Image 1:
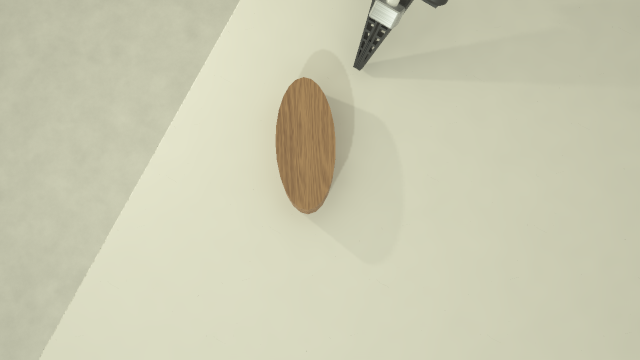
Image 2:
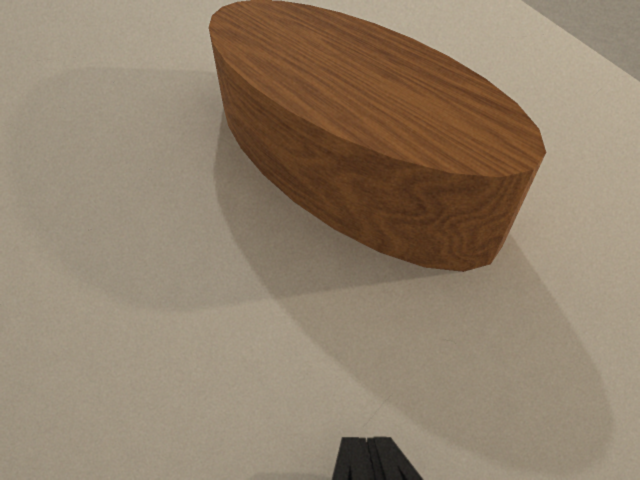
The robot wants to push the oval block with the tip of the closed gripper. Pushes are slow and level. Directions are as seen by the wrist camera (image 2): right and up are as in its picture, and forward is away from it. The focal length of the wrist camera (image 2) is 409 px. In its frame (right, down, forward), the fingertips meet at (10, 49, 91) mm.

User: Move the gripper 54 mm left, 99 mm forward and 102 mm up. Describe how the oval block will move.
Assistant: It slides along with almost no turn.

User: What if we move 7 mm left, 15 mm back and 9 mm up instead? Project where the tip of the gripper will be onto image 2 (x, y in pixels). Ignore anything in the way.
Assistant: (336, 454)

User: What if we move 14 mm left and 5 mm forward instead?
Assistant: (304, 448)

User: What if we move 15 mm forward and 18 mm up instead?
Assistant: (359, 360)
